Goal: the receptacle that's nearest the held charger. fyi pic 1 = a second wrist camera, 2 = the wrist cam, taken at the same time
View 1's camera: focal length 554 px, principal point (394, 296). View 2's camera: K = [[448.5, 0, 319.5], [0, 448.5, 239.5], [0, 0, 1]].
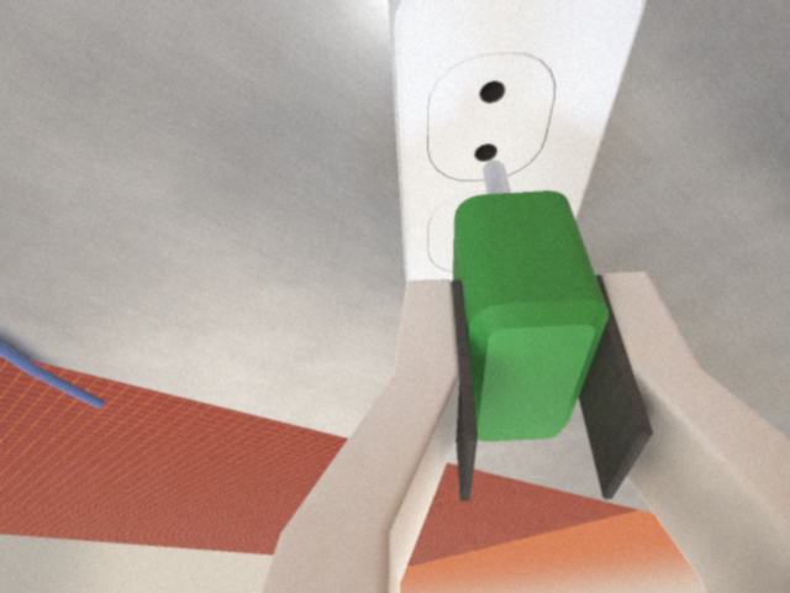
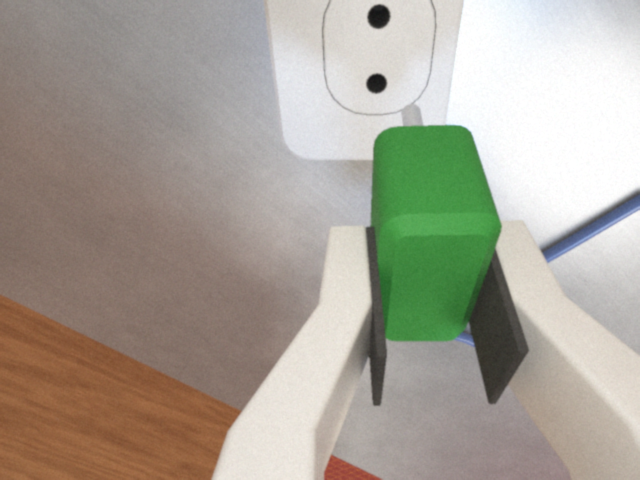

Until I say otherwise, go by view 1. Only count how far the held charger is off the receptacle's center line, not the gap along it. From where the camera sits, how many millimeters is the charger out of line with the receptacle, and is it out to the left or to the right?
4.2 mm, to the left
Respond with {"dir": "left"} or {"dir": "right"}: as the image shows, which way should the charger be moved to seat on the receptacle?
{"dir": "right"}
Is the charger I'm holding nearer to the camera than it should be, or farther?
It's nearer than it should be.
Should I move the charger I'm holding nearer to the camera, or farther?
I should move it farther.
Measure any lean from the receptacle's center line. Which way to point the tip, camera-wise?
Toward the camera.
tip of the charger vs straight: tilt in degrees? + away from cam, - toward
+7°
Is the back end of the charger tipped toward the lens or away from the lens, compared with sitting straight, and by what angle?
Toward the lens, 7°
